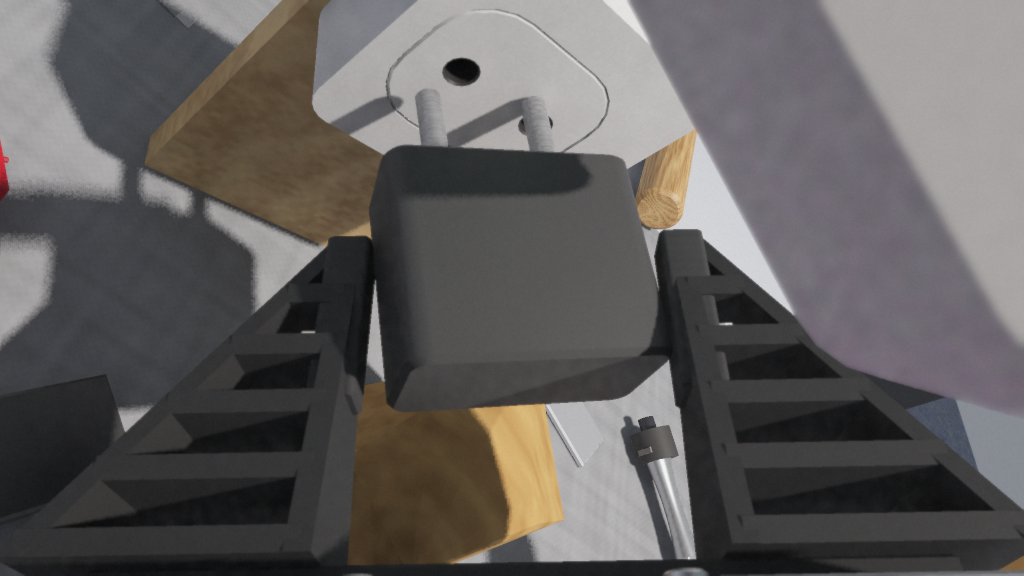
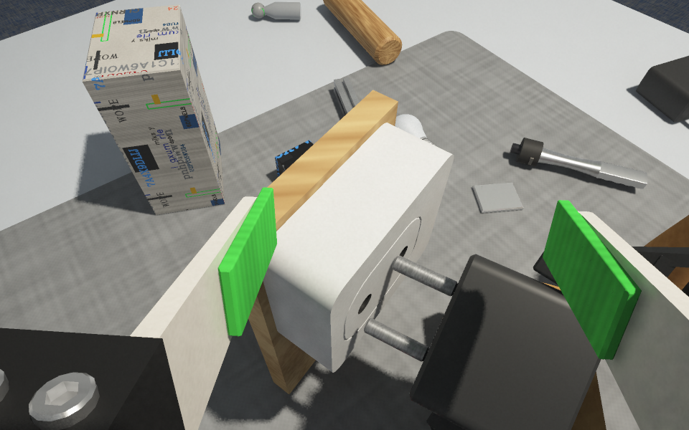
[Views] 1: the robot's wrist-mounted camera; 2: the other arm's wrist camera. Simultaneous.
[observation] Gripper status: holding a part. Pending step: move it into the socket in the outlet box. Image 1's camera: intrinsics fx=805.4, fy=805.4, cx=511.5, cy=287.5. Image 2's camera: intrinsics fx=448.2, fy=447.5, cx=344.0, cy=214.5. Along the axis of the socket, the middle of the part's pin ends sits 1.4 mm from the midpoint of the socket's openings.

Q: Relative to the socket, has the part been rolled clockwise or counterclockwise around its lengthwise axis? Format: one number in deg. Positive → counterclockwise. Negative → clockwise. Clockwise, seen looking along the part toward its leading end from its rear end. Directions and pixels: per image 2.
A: 31
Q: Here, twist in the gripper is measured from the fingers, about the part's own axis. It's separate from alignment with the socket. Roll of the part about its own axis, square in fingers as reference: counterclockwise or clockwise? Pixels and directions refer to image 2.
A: clockwise
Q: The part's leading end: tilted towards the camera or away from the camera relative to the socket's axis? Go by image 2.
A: towards
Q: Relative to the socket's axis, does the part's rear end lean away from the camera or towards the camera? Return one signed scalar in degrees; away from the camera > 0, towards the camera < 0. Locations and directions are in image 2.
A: 3
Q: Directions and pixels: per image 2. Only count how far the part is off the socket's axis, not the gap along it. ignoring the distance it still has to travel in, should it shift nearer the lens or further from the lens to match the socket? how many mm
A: further from the lens, 0.7 mm
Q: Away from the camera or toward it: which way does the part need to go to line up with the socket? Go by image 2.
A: away
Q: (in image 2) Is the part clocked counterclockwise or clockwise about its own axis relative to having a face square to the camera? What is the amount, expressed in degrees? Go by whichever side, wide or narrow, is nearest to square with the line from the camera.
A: 5° counterclockwise
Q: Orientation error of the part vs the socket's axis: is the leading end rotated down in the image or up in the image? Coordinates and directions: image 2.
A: down
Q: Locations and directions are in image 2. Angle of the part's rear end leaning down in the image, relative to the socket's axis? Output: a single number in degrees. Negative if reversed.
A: -7
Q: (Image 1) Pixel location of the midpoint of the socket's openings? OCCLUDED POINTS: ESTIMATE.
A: x=500, y=99
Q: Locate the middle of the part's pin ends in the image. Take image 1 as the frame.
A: x=481, y=98
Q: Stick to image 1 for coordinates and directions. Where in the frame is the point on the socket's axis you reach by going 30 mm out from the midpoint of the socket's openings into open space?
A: x=511, y=239
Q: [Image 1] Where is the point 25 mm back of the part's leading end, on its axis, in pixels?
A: x=502, y=221
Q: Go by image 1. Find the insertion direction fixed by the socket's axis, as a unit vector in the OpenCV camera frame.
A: [-0.06, -0.85, 0.52]
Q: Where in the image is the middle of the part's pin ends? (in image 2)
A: x=380, y=293
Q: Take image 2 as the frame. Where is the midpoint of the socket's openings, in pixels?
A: x=383, y=278
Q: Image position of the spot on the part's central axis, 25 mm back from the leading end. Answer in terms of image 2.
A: x=466, y=334
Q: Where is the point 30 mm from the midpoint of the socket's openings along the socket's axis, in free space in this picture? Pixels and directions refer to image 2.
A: x=481, y=339
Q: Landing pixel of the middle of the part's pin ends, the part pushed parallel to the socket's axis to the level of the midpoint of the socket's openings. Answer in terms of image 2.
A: x=376, y=290
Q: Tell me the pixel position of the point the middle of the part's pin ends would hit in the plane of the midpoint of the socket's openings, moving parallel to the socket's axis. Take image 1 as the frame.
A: x=480, y=92
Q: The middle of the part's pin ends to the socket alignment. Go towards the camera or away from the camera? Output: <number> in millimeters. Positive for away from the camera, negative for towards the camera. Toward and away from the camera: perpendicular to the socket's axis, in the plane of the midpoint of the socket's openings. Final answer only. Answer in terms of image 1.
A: 2.1
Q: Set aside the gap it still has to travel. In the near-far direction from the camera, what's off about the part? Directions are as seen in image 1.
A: It's too near the camera.
